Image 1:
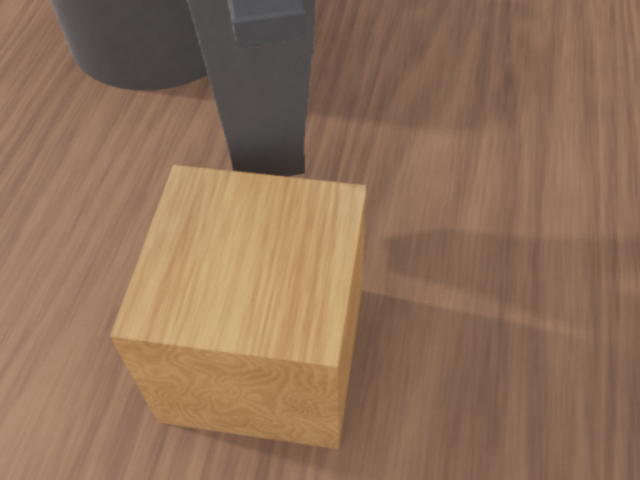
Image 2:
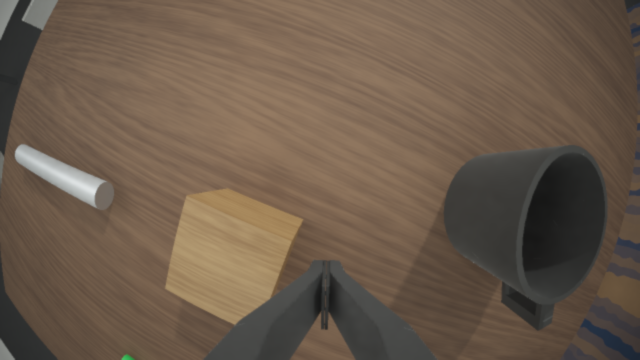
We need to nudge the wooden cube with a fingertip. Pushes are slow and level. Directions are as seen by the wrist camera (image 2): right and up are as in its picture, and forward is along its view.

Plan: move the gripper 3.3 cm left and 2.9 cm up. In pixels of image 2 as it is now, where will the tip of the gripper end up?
(263, 226)

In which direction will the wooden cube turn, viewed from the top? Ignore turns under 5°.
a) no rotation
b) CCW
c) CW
b

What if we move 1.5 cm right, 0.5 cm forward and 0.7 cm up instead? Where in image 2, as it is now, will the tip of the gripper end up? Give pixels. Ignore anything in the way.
(351, 263)

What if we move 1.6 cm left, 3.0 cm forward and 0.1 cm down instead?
(300, 264)

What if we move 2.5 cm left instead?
(279, 277)
